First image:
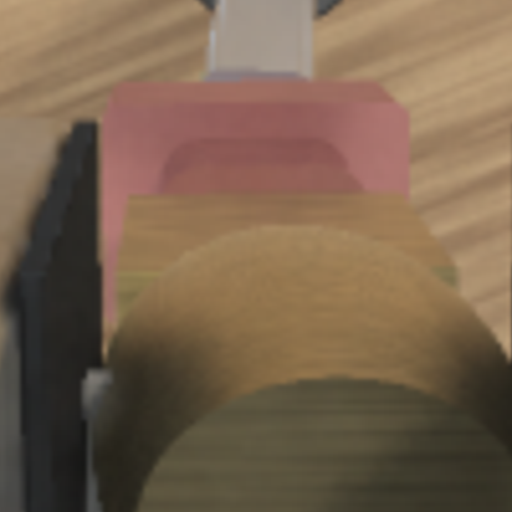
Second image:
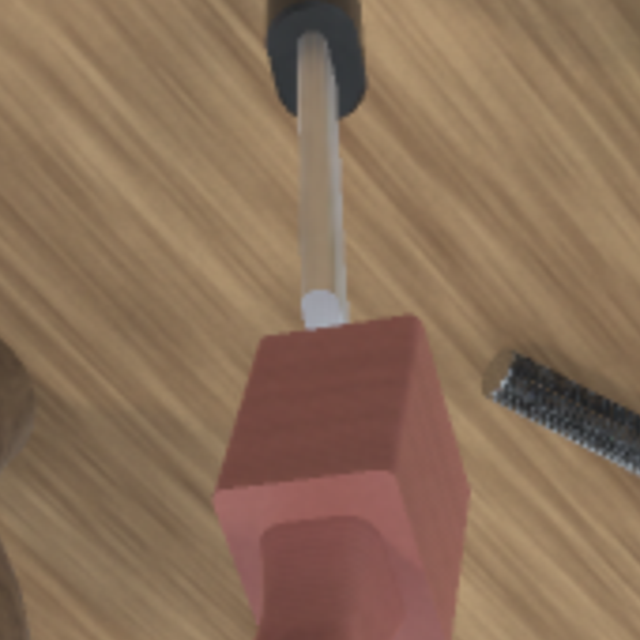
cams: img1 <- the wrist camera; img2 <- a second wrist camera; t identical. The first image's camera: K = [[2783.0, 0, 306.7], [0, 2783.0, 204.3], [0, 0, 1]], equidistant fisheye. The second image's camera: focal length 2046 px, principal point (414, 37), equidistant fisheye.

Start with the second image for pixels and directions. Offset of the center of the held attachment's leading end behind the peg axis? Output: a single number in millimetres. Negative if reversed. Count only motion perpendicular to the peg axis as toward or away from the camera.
-0.3

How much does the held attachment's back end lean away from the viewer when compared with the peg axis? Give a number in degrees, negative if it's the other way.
-1

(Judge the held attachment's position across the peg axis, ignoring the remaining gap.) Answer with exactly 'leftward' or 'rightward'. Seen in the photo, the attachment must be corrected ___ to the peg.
leftward

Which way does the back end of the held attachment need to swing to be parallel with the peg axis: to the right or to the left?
right

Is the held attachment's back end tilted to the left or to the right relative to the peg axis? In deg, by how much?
left, 9°

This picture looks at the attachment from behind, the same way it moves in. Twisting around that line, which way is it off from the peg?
Counterclockwise.
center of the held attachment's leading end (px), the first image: (247, 179)
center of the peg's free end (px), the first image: (257, 92)
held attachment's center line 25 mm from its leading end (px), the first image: (259, 226)
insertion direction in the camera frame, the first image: [0.00, -0.26, 0.97]
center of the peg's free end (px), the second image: (325, 329)
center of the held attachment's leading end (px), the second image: (366, 418)
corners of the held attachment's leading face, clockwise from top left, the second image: (255, 335), (420, 310), (473, 497), (315, 517)
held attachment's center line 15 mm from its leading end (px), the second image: (341, 541)
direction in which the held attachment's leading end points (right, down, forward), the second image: [0.10, -0.41, 0.91]
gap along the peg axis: 12.9 mm
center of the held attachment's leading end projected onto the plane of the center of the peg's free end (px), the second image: (360, 324)
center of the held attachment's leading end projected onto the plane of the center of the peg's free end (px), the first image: (252, 132)

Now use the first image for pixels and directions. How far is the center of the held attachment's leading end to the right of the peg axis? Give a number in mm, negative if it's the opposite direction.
-0.3

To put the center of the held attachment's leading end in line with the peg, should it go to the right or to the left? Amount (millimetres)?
right, 0.3 mm
